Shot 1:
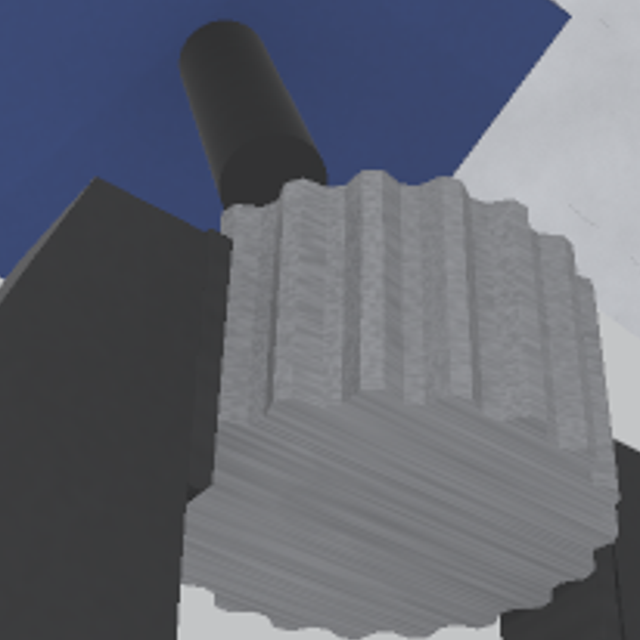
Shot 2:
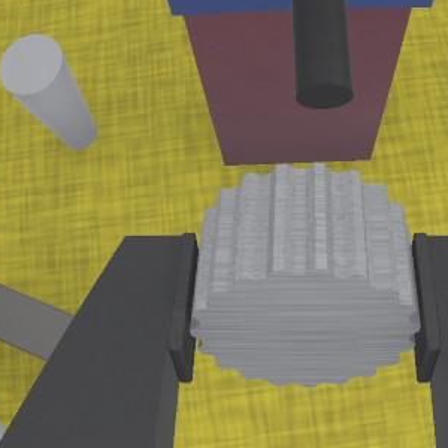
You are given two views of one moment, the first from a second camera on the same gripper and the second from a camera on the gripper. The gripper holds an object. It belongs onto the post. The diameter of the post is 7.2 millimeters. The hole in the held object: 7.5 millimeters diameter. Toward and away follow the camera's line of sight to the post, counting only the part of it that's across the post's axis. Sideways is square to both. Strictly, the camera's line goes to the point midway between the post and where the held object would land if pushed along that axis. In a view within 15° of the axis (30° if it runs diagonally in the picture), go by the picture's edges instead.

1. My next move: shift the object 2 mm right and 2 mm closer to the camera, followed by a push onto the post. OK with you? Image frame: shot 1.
No. That move goes the wrong way. Swing the object's tail end 19° right and 16° closer to the camera, pivoting on its leading end. Move the object 2 mm left and 2 mm closer to the camera. Then slide it straight on.
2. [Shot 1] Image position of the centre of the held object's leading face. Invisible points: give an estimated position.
[379, 323]
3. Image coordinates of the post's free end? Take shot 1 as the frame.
[273, 184]
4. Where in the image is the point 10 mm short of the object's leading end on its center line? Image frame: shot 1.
[379, 473]
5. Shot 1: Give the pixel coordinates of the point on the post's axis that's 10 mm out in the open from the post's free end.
[301, 251]
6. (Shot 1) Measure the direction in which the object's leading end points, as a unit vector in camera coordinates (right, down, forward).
[0.00, -0.75, 0.66]
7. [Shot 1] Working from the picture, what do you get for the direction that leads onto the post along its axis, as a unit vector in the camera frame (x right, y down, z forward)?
[-0.23, -0.45, 0.86]
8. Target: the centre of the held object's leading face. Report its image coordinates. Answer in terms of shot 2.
[305, 235]
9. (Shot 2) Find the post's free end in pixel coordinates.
[324, 97]
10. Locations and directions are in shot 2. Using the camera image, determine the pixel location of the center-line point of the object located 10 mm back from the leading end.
[305, 308]
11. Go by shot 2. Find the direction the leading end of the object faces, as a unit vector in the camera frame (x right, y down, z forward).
[0.00, -0.75, 0.66]
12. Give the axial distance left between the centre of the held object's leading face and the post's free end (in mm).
17
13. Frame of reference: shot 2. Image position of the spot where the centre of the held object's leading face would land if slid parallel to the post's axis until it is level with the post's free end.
[298, 100]
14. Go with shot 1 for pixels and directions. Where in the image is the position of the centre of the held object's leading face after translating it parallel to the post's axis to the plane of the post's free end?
[319, 197]
